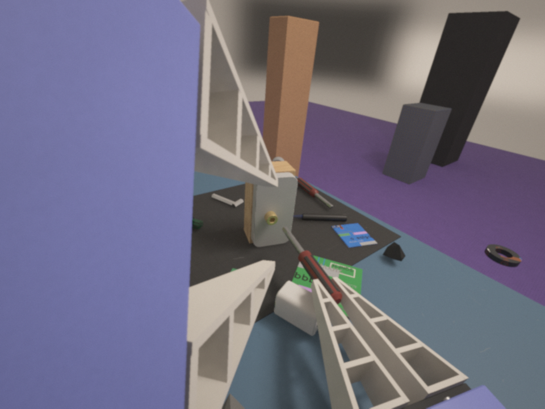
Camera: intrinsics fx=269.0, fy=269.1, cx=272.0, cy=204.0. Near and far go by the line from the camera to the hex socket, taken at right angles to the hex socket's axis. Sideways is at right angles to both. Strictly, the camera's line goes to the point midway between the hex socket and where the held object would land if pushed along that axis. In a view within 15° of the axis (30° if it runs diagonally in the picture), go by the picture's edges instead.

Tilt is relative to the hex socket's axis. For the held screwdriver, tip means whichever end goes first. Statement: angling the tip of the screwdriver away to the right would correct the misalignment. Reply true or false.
true
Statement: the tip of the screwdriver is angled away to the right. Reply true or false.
false
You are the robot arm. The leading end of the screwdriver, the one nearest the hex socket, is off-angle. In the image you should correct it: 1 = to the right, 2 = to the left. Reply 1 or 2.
1
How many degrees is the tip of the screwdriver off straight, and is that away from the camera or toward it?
3°, toward the camera
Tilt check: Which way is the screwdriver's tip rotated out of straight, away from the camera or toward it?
The tip is rotated 3° toward the camera.
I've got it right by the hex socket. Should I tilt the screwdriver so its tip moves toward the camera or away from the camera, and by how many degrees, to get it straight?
Tip away from the camera, 3°
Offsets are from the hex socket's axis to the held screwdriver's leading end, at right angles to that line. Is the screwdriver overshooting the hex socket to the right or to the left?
right
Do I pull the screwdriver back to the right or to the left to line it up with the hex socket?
left
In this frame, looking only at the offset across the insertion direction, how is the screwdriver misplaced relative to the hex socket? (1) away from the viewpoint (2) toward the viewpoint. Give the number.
1
